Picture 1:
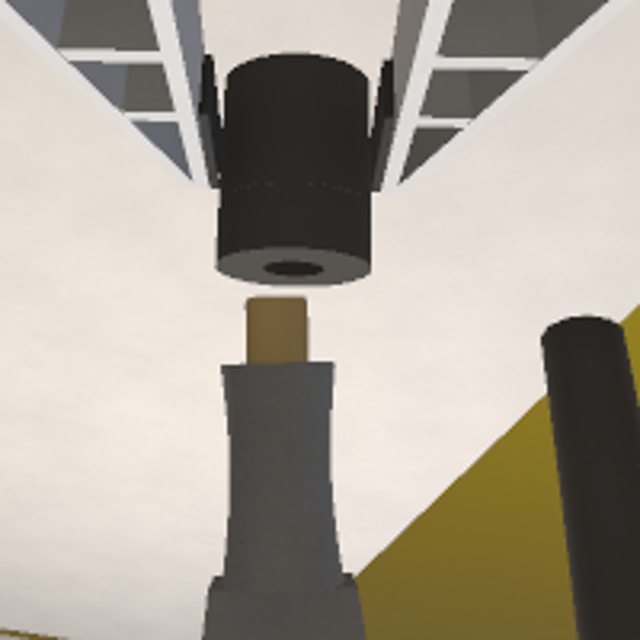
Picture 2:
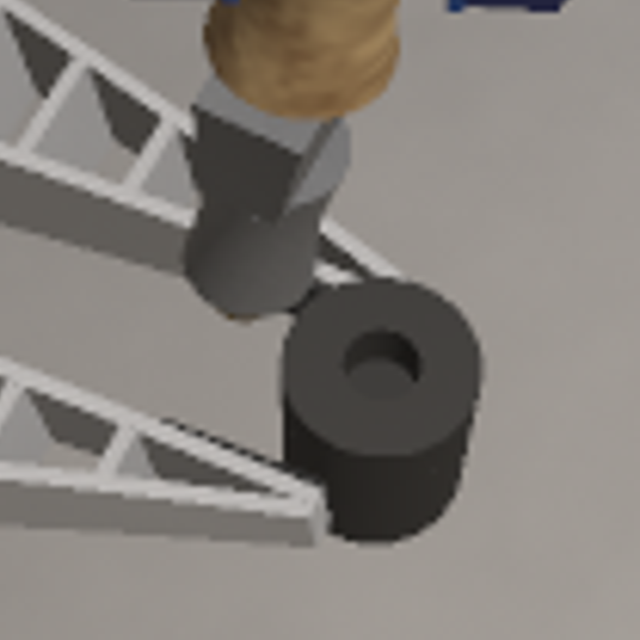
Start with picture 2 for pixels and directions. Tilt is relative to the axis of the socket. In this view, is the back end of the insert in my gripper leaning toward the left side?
No
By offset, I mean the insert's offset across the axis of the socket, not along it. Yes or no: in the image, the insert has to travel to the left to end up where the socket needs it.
No
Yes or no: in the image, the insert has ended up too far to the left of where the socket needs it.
Yes
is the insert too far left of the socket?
yes
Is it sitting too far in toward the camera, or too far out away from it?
Too far out away from it
